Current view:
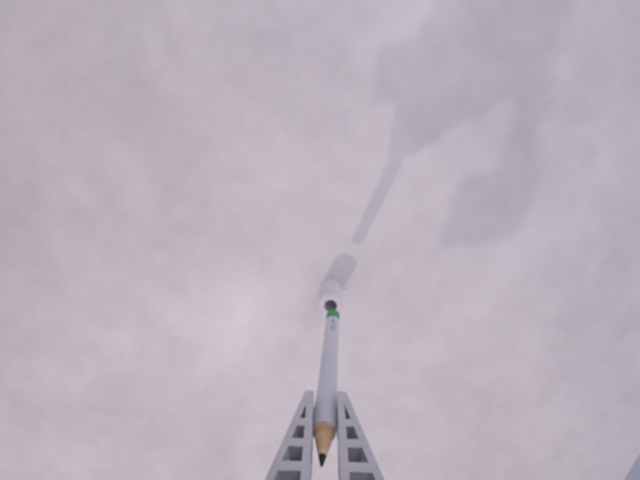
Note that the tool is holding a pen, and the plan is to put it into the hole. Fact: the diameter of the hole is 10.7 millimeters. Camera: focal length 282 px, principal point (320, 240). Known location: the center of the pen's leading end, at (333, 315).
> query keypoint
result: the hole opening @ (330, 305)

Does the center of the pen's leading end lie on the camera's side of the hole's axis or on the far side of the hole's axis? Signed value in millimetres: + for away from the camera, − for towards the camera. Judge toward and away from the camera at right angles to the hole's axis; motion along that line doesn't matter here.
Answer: -4.1
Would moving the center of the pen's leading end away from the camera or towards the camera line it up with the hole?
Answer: Away
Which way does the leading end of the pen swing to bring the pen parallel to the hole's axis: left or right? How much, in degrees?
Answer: 3° left
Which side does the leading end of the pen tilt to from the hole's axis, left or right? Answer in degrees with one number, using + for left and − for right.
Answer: -3
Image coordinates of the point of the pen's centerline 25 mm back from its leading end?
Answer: (331, 332)
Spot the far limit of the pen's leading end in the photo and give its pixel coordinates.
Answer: (333, 319)
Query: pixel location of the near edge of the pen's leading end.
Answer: (332, 310)
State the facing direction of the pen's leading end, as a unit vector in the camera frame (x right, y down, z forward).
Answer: [0.08, -0.18, 0.98]
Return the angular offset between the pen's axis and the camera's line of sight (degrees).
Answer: 26
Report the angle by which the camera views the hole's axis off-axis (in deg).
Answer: 24
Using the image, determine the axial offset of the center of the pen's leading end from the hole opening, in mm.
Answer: 25.5
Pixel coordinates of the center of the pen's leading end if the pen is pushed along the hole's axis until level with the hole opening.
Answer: (332, 301)
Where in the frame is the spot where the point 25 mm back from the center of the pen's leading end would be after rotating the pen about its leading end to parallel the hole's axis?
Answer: (333, 332)
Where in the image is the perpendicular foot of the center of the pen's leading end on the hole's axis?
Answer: (331, 320)
